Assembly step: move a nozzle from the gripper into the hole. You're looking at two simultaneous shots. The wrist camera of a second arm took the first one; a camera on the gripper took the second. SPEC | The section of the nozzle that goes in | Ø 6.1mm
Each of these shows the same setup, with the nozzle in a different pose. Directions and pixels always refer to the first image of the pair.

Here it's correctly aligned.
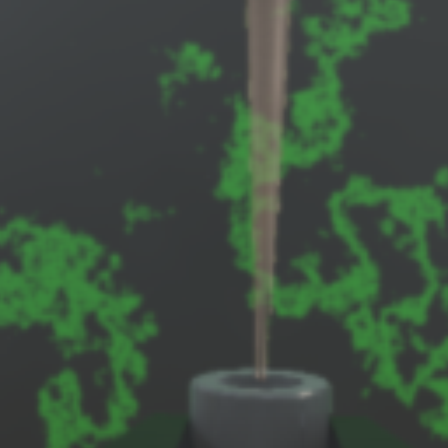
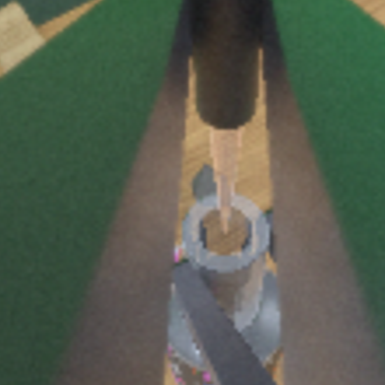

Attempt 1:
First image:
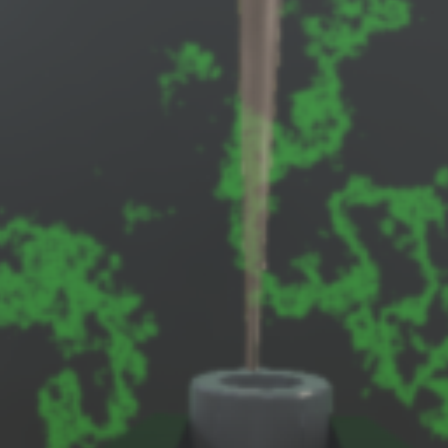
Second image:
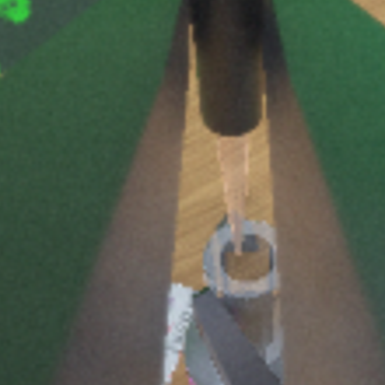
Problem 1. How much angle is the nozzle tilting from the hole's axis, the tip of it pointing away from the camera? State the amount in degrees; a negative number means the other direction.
0

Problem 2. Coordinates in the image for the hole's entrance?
(261, 381)

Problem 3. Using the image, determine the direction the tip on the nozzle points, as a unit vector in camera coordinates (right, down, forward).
[-0.02, 1.00, 0.05]

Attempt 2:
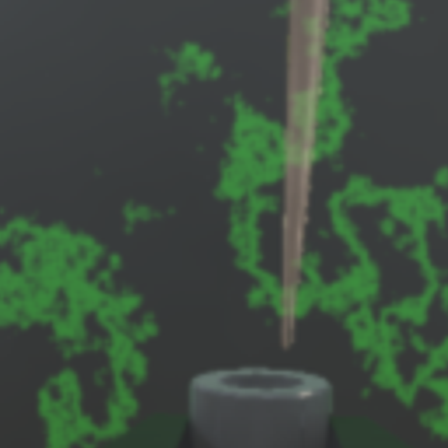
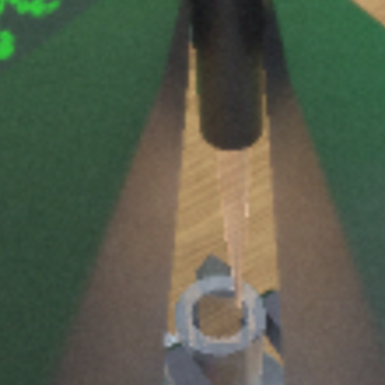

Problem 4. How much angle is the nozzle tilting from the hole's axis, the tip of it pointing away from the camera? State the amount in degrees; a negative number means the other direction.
-6

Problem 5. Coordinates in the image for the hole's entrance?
(261, 381)

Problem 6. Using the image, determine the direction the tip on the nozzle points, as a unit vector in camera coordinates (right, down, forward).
[-0.07, 1.00, -0.06]
